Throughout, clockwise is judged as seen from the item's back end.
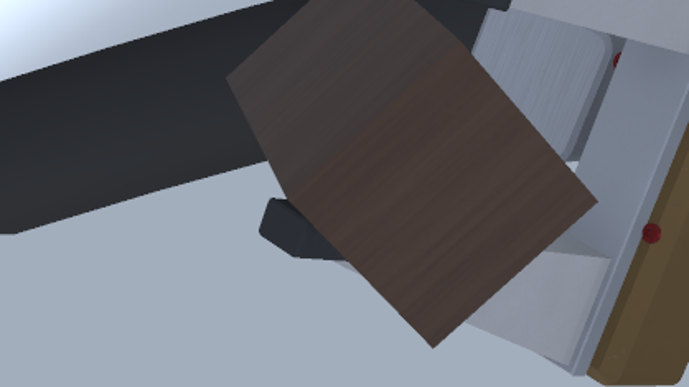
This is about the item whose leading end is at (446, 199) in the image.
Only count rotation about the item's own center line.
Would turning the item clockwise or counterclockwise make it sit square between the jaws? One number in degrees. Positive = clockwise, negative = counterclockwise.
+29
